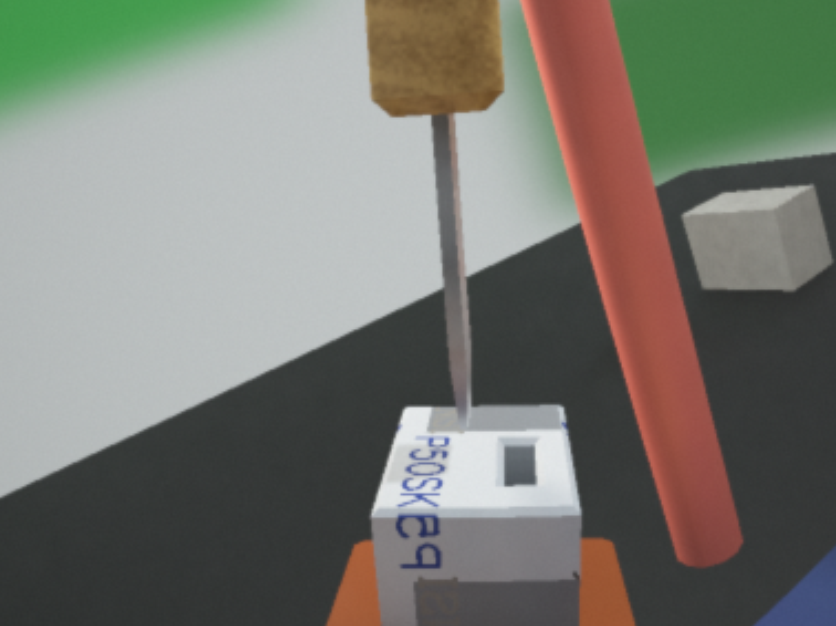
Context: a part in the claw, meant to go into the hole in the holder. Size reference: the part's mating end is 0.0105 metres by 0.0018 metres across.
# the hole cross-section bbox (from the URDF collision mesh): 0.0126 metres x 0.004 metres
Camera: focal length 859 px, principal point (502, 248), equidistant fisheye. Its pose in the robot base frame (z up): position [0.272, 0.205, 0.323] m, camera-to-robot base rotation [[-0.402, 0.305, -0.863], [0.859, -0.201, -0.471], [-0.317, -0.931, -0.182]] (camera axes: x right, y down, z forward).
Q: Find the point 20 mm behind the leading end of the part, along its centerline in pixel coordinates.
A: (453, 254)

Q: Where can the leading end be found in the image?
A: (465, 416)

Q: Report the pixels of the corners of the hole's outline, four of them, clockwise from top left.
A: (503, 439), (534, 439), (537, 482), (503, 483)

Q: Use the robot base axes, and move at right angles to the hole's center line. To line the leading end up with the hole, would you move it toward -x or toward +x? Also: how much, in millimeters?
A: 1.3 mm -x

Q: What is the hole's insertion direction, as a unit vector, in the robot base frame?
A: [0.13, -0.27, -0.95]

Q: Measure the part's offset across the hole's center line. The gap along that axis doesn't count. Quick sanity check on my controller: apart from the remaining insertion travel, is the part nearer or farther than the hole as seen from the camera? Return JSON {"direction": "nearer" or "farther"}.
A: {"direction": "farther"}

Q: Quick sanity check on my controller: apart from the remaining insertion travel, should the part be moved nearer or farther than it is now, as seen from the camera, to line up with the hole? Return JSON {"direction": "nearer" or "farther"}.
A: {"direction": "nearer"}

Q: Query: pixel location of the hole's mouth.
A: (519, 459)

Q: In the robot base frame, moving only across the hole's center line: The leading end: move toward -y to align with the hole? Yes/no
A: No

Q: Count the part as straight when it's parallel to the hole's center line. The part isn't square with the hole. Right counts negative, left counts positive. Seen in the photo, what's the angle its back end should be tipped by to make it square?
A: -2°

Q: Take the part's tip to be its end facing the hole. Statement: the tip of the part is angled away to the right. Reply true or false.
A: true

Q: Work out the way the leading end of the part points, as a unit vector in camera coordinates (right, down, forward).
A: [0.06, 0.98, 0.18]

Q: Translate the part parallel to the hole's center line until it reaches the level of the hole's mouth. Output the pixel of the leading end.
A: (467, 455)

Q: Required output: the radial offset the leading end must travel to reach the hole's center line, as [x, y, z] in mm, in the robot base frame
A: [-1.3, 6.2, -1.9]

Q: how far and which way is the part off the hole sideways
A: 6.4 mm left
